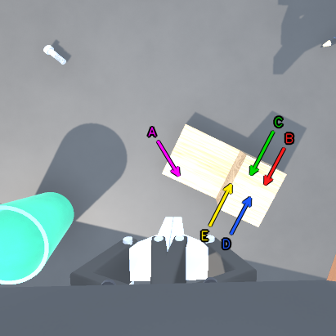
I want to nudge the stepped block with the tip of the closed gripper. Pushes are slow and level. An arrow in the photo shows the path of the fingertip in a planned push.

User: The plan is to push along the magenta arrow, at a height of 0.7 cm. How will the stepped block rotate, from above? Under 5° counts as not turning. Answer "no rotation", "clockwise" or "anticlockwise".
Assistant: anticlockwise
